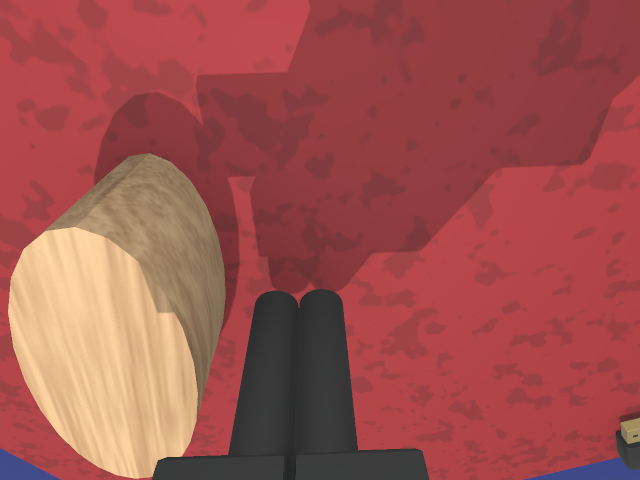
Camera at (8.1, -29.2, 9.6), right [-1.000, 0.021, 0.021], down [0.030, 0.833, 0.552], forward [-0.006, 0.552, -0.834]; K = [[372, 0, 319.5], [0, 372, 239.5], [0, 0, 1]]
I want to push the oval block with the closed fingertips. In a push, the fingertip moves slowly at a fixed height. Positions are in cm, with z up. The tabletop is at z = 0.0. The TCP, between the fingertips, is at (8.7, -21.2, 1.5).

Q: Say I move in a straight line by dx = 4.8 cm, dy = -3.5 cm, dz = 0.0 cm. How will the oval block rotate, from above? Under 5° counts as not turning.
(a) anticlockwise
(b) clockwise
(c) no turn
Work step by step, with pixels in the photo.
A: The push goes from (299, 315) to (98, 219).
In the photo, it goes mostly left.
The center of mass is at (141, 331). Projected to the push's height, it's at (146, 322).
The push's line passes above the center of mass.
Pushing left, above the center of mass, turns it counterclockwise.
Answer: a

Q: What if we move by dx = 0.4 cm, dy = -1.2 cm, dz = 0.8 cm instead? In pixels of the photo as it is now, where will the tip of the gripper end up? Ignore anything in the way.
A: (281, 302)

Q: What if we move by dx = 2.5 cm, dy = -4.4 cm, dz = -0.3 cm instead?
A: (187, 176)
